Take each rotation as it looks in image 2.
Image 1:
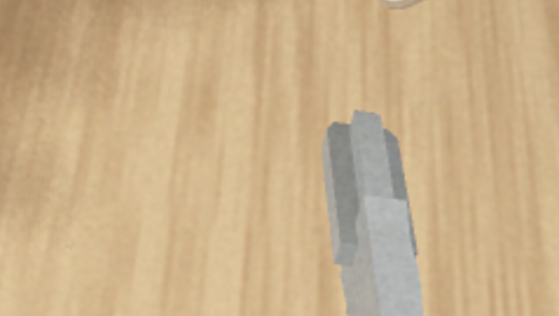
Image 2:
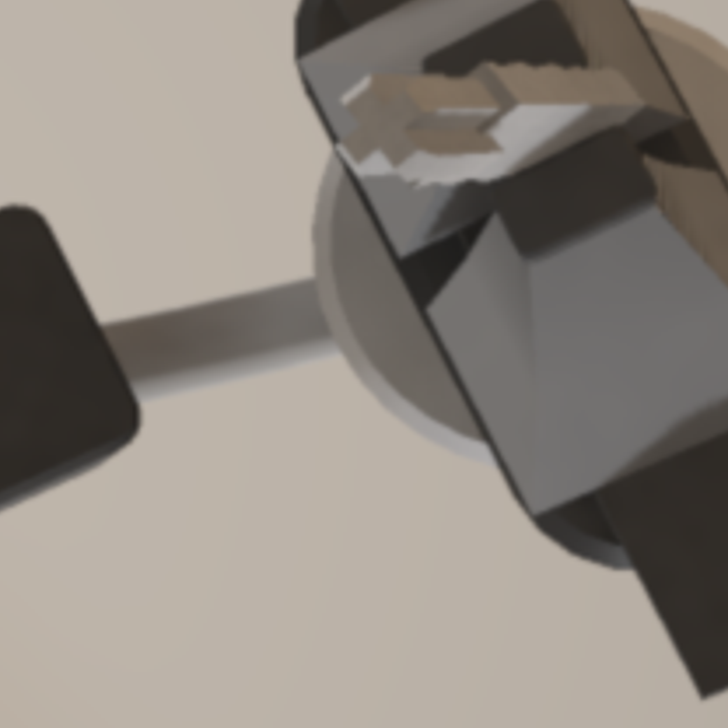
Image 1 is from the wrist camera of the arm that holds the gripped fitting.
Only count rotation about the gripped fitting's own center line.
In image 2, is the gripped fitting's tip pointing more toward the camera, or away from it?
toward
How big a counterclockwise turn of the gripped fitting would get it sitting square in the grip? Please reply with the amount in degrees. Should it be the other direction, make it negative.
-10
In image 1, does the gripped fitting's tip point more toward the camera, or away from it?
away
